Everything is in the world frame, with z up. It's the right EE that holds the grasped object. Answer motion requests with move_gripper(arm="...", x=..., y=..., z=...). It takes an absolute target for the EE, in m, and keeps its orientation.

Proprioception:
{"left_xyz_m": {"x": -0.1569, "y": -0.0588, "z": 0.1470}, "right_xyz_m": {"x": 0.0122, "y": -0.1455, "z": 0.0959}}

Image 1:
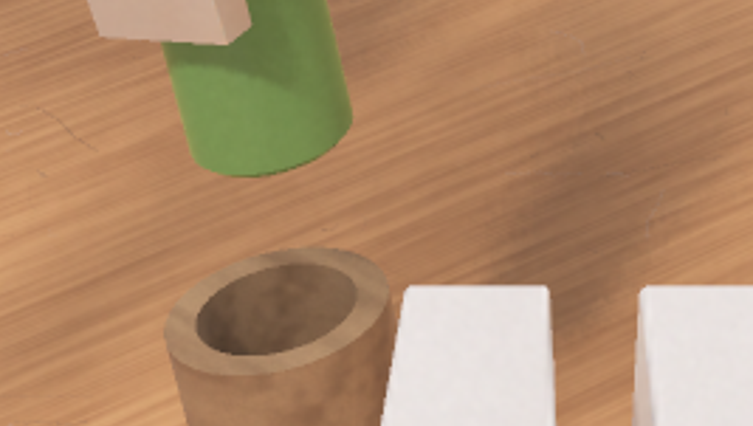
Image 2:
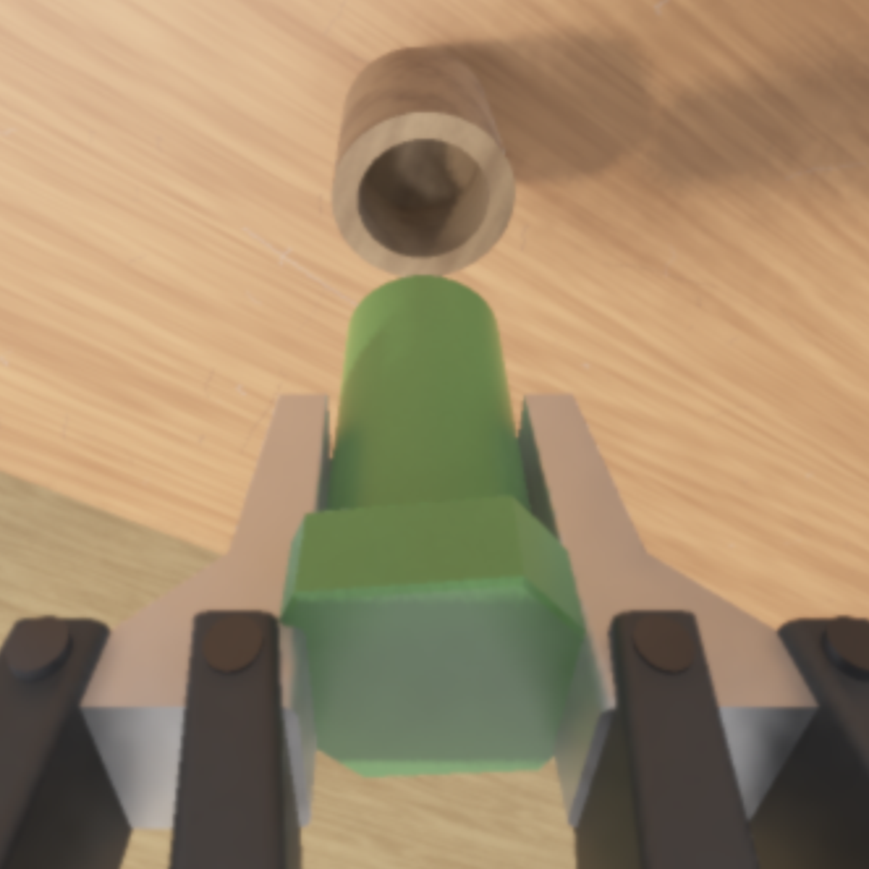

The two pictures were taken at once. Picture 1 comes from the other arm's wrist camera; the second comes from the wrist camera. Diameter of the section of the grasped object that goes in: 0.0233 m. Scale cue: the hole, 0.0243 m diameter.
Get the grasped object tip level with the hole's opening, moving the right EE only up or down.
move_gripper(arm="right", x=0.0122, y=-0.1455, z=0.0657)
